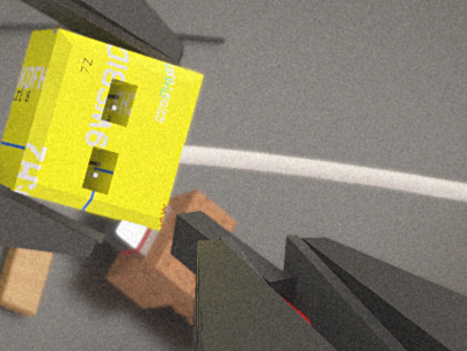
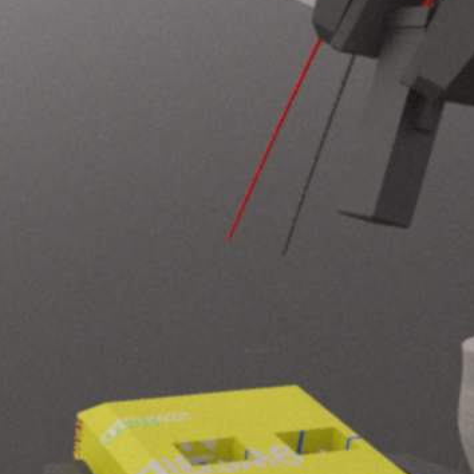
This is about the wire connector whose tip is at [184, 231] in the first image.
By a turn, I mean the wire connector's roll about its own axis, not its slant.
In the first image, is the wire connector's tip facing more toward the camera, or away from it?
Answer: Away

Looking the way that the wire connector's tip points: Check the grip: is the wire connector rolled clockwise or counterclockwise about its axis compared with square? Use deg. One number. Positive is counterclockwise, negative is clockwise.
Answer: -5

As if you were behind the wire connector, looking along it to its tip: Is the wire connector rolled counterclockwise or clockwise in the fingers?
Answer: Clockwise

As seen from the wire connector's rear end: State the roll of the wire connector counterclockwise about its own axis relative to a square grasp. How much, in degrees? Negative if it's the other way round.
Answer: -5
